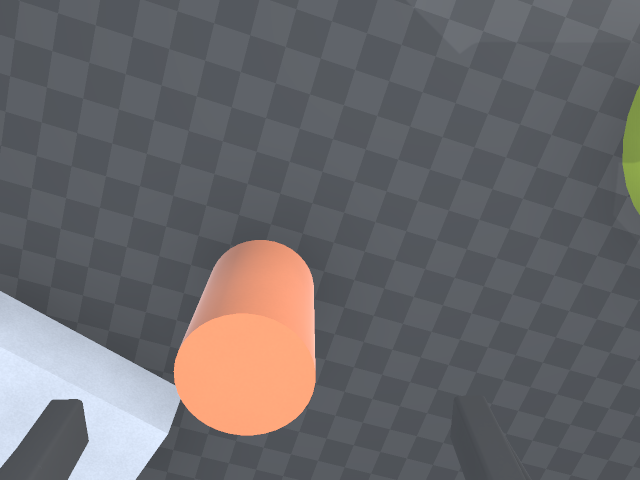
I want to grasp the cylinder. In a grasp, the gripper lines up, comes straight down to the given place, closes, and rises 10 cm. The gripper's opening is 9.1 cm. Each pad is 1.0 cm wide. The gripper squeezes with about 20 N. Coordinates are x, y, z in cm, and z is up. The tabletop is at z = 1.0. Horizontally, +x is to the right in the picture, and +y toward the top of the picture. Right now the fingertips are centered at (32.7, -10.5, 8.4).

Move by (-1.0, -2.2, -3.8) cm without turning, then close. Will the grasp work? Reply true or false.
false
